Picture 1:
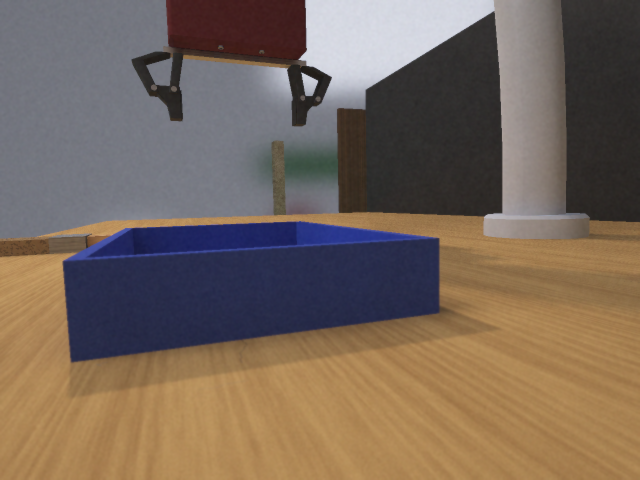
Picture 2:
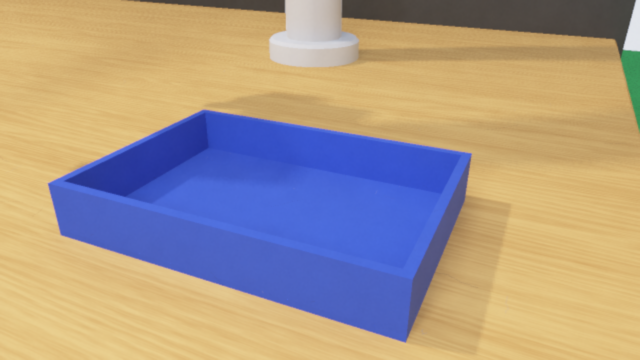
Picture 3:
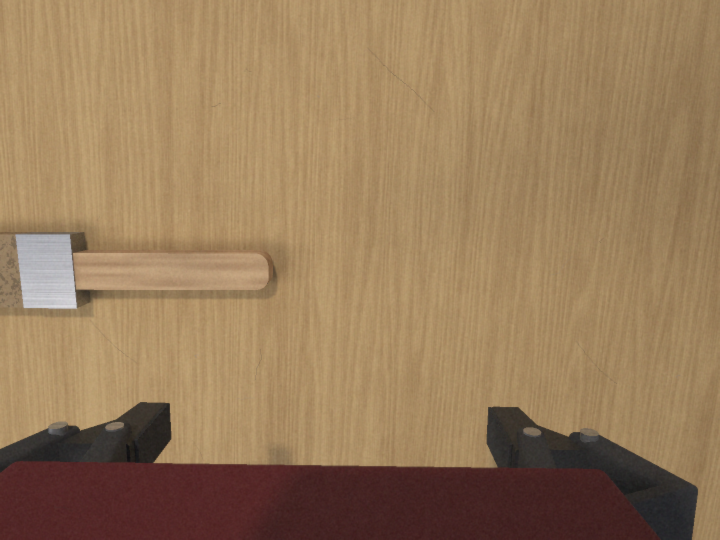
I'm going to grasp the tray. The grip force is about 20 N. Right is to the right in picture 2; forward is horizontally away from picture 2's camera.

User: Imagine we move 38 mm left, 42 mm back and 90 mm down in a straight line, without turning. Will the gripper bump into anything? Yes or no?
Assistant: No
